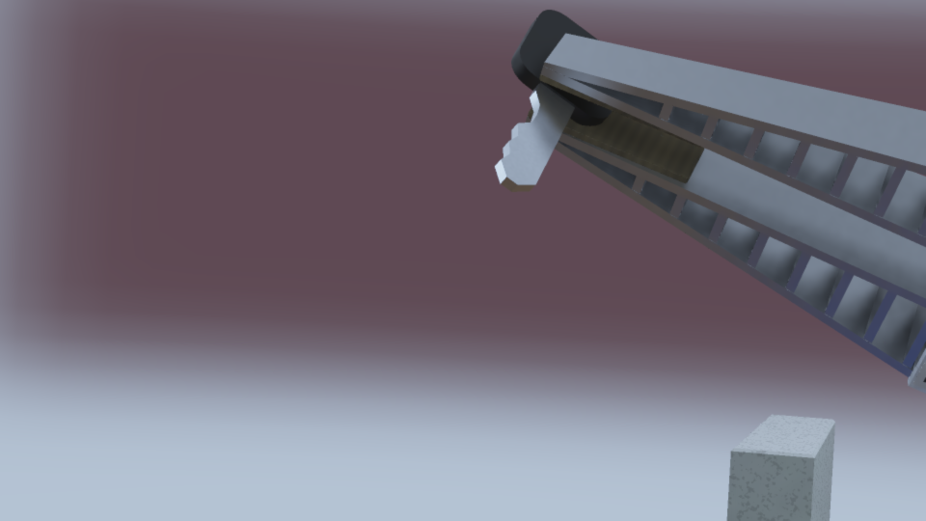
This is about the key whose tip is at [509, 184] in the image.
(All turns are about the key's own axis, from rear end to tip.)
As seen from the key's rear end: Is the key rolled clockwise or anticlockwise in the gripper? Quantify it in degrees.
anticlockwise, 19 deg

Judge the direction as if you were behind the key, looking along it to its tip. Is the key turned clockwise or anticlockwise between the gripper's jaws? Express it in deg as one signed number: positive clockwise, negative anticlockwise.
-19
